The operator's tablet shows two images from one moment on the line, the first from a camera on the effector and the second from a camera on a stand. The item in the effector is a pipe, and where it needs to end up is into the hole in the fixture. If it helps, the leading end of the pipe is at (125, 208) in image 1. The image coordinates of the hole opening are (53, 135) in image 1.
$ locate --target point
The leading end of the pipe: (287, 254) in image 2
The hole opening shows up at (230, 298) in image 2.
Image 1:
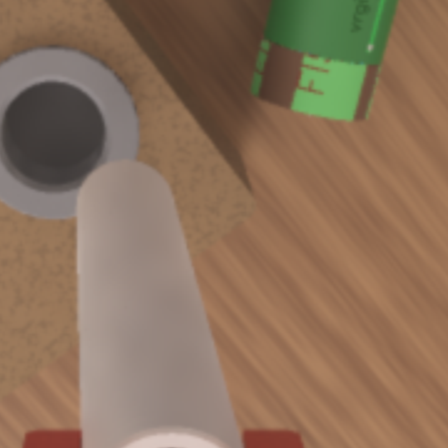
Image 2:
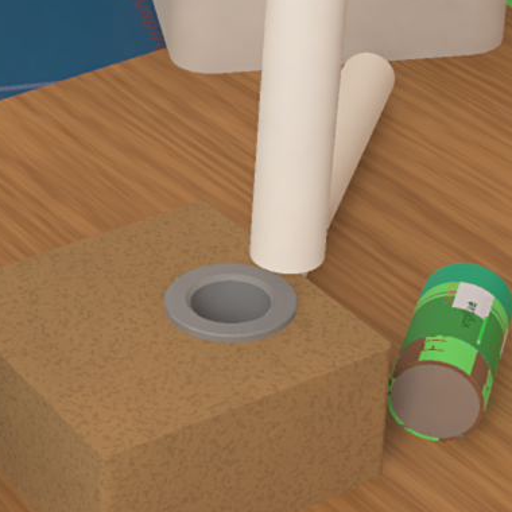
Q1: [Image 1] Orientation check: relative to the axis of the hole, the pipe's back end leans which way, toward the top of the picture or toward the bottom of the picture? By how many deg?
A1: up, 1 degree
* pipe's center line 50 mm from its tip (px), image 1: (136, 282)
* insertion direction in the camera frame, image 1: [0.00, -0.38, 0.92]
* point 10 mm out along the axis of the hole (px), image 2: (231, 265)
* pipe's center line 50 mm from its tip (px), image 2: (301, 70)
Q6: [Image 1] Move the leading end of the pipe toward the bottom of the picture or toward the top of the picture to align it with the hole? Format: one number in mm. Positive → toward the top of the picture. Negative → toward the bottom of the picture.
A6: +9.6
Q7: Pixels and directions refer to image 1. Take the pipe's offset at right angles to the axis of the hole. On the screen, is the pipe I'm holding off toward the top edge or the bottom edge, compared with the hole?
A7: bottom
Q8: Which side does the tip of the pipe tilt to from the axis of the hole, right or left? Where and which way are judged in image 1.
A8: left
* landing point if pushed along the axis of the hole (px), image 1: (125, 182)
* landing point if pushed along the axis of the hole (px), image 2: (284, 321)
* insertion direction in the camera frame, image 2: [0.04, 0.83, 0.56]
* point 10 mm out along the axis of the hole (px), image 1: (50, 146)
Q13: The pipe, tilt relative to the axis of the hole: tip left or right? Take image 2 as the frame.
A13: left
